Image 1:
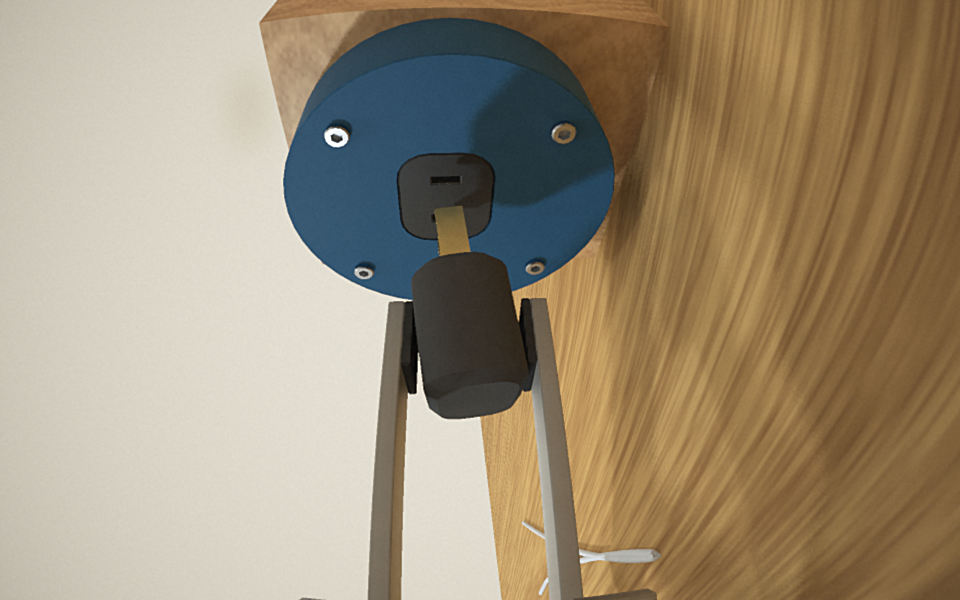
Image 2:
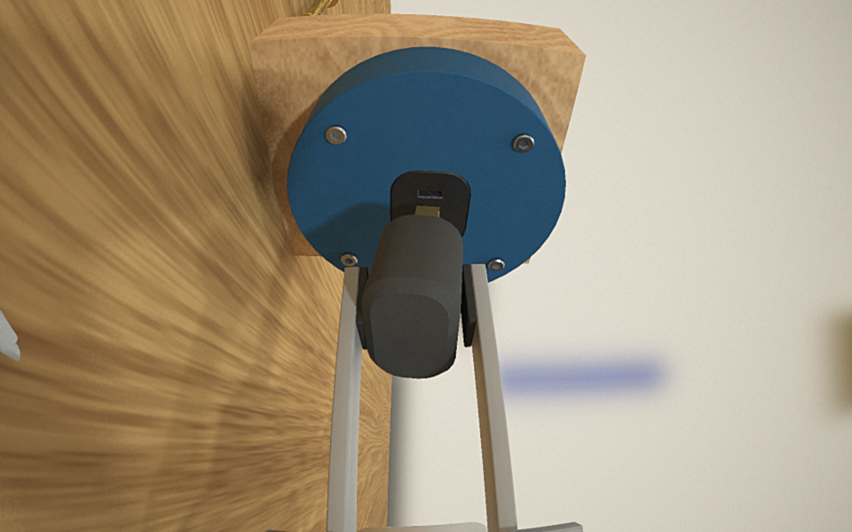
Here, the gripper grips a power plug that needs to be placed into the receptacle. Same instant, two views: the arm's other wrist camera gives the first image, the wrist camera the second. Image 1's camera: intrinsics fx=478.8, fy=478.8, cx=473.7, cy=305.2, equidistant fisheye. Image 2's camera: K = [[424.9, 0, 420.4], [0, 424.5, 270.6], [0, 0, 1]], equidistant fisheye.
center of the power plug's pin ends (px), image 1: (449, 224)
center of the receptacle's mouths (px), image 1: (446, 200)
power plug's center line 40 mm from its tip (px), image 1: (474, 386)
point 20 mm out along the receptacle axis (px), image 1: (448, 261)
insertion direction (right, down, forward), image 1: [-0.07, -0.82, 0.57]
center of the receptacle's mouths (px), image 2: (429, 211)
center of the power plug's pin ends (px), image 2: (427, 227)
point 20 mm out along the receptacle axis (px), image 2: (429, 258)
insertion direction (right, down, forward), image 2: [0.01, -0.74, 0.67]
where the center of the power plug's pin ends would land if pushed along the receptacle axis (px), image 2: (427, 209)
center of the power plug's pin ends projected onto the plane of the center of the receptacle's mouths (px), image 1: (448, 201)

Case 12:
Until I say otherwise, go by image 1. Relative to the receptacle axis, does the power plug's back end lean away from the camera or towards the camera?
away

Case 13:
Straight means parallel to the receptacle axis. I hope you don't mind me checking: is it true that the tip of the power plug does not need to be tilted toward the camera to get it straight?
Yes

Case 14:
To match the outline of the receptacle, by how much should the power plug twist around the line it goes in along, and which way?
Clockwise, 3°.

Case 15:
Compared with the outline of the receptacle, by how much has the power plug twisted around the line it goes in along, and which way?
Anticlockwise, 3°.

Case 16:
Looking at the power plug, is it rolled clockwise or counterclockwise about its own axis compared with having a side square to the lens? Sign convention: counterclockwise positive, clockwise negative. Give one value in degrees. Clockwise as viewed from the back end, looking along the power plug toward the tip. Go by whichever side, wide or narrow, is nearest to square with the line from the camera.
-4

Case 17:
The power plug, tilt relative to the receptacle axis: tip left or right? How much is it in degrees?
left, 5 degrees

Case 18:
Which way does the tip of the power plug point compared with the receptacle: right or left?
Left
